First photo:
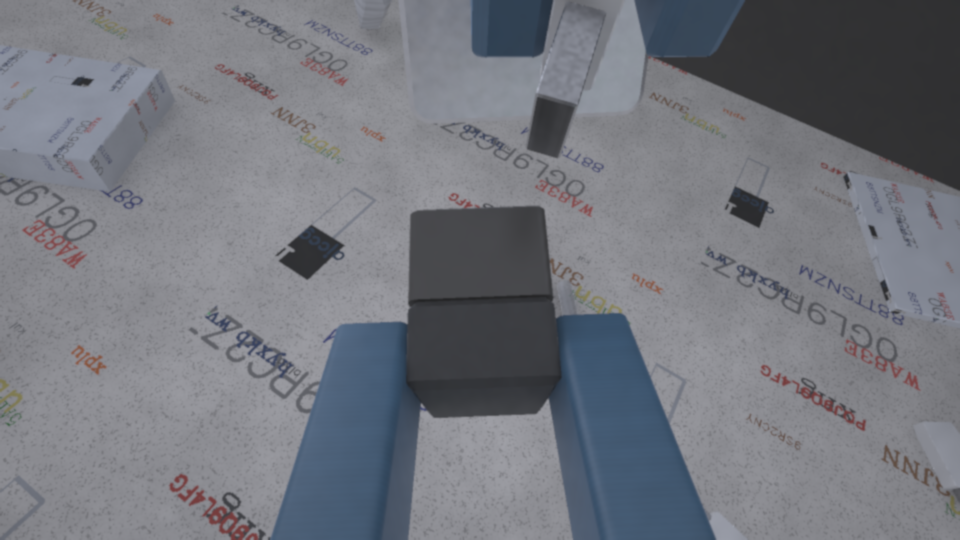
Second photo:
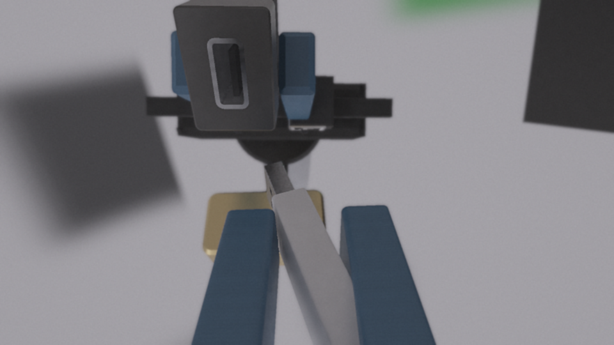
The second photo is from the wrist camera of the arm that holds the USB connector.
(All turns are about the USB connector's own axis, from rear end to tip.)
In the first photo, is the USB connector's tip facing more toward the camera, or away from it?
Toward
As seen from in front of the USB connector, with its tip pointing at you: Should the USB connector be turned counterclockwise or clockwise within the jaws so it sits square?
Clockwise
